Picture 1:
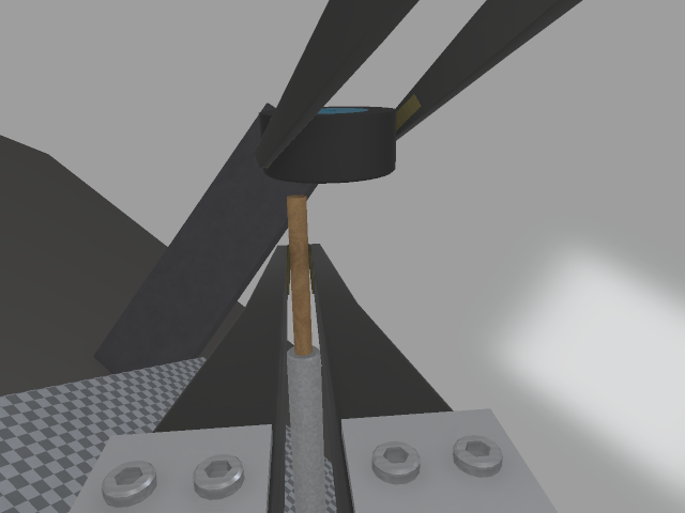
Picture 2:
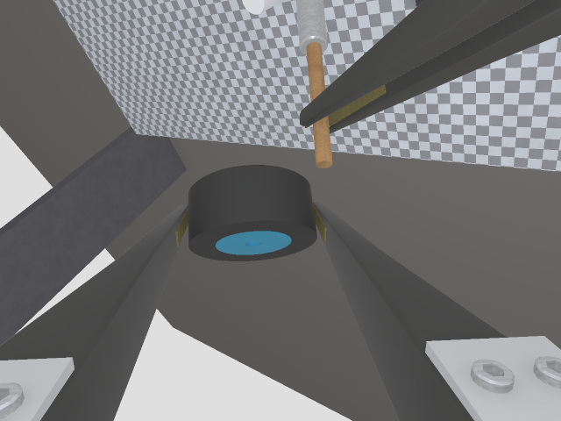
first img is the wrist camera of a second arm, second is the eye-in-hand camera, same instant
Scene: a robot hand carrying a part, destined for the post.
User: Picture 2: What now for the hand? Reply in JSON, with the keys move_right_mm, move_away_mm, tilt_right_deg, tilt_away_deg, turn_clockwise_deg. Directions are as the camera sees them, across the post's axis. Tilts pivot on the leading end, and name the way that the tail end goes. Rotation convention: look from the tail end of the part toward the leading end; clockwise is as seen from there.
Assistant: {"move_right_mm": 27.3, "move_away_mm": -12.4, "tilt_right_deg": -3, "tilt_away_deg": 2, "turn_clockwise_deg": 0}
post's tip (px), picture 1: [296, 196]
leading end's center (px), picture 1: [329, 170]
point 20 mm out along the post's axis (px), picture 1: [293, 126]
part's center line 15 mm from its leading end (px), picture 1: [328, 125]
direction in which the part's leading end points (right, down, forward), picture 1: [0.02, 0.94, 0.35]
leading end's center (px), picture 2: [250, 193]
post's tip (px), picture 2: [324, 164]
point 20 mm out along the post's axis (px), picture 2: [329, 219]
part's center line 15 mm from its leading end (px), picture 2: [252, 231]
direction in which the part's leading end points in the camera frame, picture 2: [-0.09, -0.92, 0.37]
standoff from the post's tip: 4.2 mm
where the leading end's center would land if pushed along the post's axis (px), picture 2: [249, 183]
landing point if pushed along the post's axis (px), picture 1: [329, 182]
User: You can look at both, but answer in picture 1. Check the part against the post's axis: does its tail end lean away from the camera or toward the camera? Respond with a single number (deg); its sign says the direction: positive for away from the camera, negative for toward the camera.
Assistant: -4
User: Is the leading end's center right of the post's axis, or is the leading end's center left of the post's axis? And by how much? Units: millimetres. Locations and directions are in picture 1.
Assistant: right, 10.8 mm
